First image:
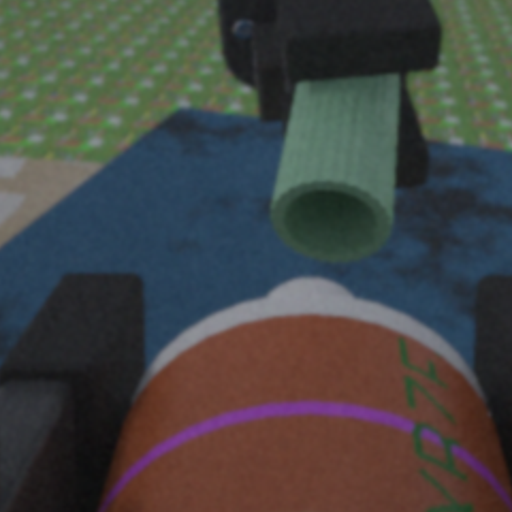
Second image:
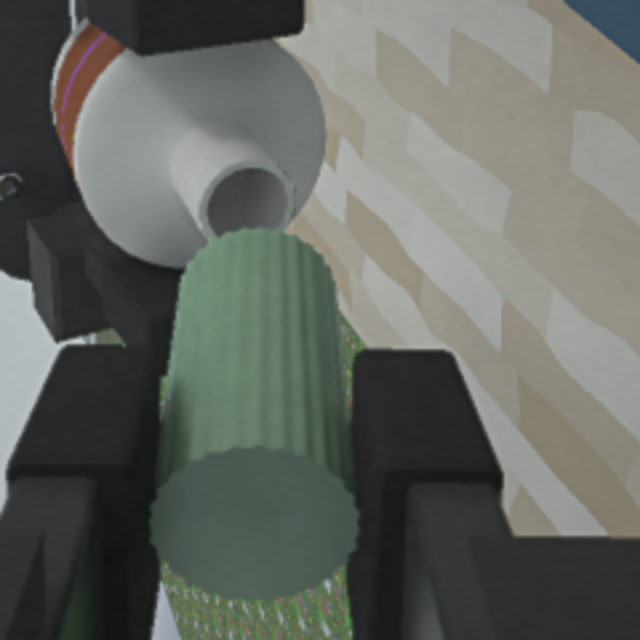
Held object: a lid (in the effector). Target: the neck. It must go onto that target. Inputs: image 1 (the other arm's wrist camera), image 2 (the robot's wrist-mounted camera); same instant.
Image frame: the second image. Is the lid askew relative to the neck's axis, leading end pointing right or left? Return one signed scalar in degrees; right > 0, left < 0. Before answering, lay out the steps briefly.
Leading end at (258, 294)
30 mm back along its center line: (254, 520)
If it were straight, that would be at (372, 472)
The difference has a component of 112.7 px left
At about 12.03 px/mm, that's 112.7 / 12.03 = 9.4 mm
Its rear end leans asin(9.4 / 30) = 18° that way, so its leading end points right
So: +18
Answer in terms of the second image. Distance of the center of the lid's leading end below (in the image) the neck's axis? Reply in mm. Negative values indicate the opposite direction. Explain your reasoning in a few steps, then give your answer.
Leading end at (258, 294), neck at (247, 207)
Gap along the axis ≈ 16.1 mm
Pushed straight on, it lands at (217, 231)
Its miss has a component of 20.3 px down in the image
Scale that way ≈ 7.54 px/mm
Offset = 20.3 / 7.54 = 2.7 mm
So: +2.7
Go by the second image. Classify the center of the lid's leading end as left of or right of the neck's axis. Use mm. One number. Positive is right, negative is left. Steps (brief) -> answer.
Leading end at (258, 294), neck at (247, 207)
Gap along the axis ≈ 16.1 mm
Pushed straight on, it lands at (217, 231)
Its miss has a component of 30.7 px left
Scale that way ≈ 8.0 px/mm
Offset = 30.7 / 8.0 = 3.8 mm
So: -3.8
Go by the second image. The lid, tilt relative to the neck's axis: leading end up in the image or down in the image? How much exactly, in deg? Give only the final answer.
Up, 7 deg
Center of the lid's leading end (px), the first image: (330, 223)
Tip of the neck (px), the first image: (310, 321)
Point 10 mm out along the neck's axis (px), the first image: (310, 272)
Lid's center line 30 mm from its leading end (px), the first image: (348, 84)
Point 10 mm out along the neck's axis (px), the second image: (274, 242)
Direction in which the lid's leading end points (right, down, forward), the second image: [0.00, -0.41, 0.91]
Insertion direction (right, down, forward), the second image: [-0.31, -0.28, 0.91]
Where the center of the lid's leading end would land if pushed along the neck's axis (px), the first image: (333, 294)
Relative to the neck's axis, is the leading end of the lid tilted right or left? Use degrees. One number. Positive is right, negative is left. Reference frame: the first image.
-7
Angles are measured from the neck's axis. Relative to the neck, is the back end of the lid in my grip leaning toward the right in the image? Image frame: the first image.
Yes
